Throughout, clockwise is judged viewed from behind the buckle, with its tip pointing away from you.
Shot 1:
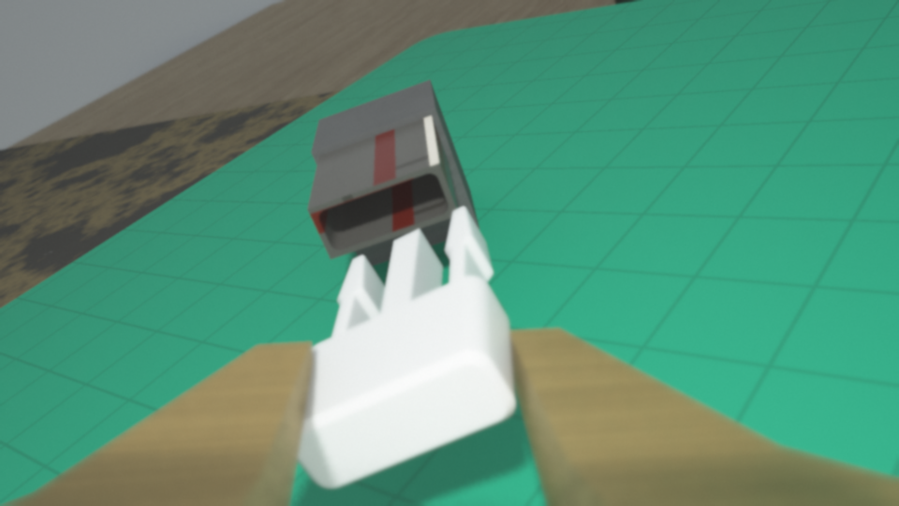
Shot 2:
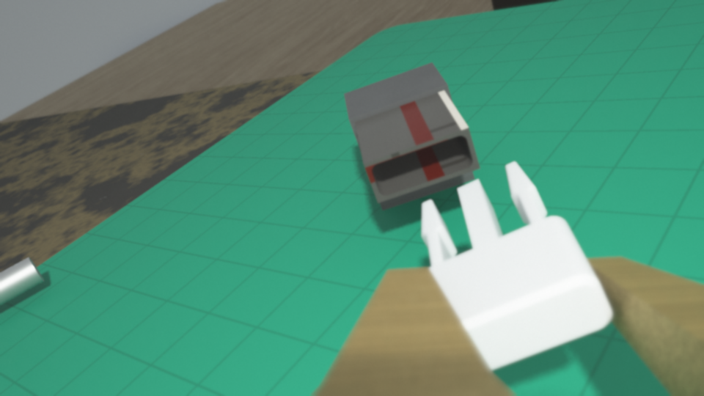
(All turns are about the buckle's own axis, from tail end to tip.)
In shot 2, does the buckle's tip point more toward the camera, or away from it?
away
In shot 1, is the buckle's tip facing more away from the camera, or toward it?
away
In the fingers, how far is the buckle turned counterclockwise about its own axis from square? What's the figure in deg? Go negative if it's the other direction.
27
